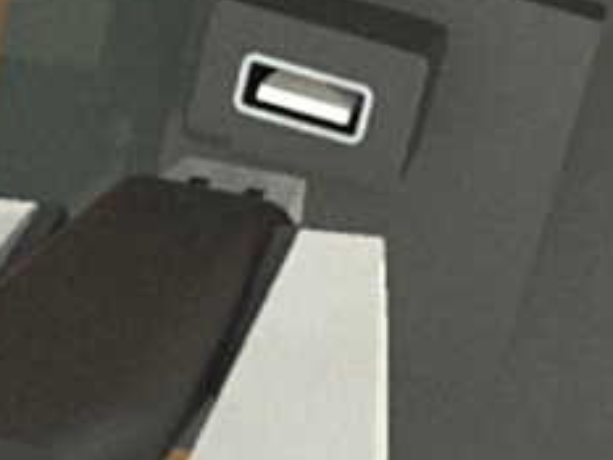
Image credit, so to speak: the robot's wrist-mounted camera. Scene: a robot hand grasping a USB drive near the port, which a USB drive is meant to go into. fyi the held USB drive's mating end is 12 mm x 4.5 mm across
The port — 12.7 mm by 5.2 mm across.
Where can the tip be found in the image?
(243, 188)
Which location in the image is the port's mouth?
(303, 98)
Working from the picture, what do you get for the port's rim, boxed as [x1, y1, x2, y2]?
[239, 58, 367, 138]
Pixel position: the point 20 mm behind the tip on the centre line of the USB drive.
(169, 268)
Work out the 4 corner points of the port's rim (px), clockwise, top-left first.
(250, 58), (367, 93), (355, 138), (239, 104)
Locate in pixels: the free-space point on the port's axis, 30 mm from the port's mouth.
(213, 198)
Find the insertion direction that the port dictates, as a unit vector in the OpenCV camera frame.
[0.07, -0.23, 0.97]
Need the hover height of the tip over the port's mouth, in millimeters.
14.1
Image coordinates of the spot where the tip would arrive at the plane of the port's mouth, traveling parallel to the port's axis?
(282, 142)
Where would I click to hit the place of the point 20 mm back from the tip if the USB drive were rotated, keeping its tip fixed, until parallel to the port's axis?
(172, 271)
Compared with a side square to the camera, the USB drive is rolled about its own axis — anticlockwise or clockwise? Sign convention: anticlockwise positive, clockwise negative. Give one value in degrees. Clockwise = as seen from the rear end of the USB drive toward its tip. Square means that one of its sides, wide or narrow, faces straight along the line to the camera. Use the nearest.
32
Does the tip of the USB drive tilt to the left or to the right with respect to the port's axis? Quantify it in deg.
1° right
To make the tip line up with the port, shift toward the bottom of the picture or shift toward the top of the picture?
up
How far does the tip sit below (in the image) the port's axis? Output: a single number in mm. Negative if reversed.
4.9
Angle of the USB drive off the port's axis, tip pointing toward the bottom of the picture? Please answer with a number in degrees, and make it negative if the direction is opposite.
1
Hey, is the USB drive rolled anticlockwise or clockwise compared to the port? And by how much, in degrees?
6° anticlockwise
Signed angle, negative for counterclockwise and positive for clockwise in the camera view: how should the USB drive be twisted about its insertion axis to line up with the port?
6°
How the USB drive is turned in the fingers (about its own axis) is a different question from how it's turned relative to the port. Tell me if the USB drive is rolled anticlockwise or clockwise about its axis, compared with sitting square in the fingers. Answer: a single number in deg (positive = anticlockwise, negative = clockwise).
-6
